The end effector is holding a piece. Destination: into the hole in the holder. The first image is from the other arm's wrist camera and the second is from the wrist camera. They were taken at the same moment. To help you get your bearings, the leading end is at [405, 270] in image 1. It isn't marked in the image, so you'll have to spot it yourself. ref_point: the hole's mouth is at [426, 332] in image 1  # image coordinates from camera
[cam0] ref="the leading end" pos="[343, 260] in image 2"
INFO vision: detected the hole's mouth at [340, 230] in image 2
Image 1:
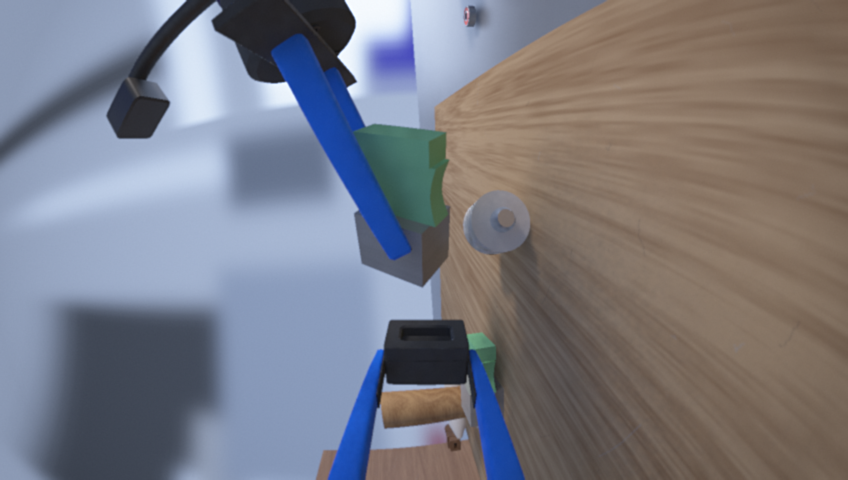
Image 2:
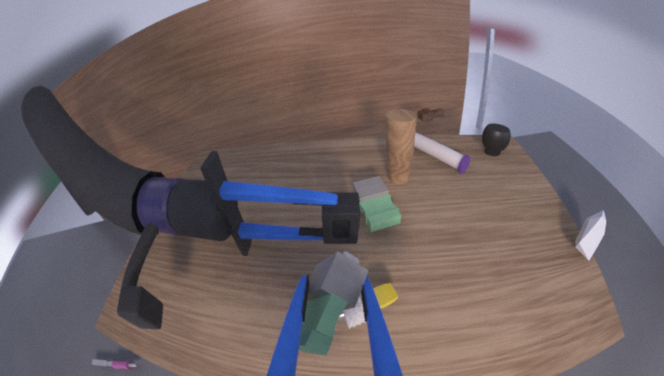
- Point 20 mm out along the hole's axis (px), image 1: [426, 297]
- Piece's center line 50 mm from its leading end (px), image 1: [400, 173]
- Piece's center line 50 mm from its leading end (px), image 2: [315, 324]
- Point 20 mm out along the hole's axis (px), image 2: [341, 251]
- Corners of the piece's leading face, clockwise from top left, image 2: [328, 260], [345, 250], [360, 260], [342, 269]
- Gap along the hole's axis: 33.8 mm
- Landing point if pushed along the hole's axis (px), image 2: [342, 222]
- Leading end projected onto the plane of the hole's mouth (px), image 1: [407, 331]

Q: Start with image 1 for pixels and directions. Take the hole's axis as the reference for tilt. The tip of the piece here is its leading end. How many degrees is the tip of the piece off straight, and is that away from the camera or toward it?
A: 21°, away from the camera

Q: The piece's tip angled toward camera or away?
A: away

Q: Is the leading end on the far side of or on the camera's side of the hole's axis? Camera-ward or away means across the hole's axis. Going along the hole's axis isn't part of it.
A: Far side

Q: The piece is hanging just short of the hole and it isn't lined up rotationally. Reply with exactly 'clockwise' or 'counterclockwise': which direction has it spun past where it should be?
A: clockwise

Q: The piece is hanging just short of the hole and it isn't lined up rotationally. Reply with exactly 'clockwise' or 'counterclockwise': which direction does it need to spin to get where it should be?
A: counterclockwise

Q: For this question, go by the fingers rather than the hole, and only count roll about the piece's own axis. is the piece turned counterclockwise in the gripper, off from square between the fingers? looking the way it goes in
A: no

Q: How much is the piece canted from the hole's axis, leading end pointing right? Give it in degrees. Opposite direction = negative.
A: 1

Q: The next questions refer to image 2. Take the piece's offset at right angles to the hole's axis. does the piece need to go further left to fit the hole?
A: yes

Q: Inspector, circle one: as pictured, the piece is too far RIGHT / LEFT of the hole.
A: Right

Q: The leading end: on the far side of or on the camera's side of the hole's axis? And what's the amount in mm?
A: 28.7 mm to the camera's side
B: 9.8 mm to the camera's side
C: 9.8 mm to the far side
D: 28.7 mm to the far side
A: B

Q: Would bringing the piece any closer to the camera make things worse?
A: Yes
